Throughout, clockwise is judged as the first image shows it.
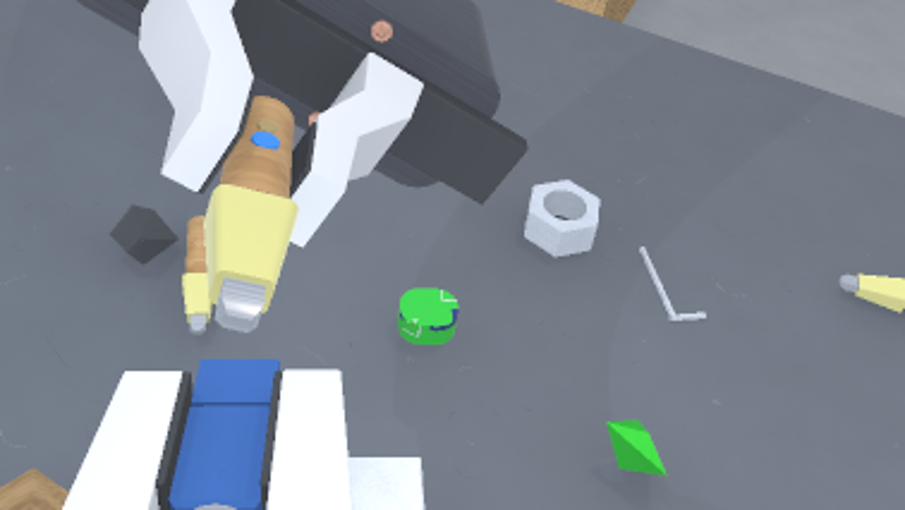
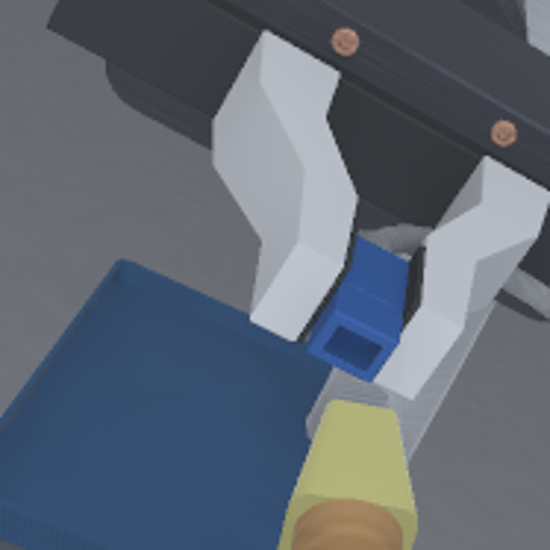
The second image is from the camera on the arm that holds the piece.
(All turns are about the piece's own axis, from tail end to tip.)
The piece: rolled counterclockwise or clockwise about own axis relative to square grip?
counterclockwise
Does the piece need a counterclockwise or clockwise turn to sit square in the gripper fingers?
clockwise
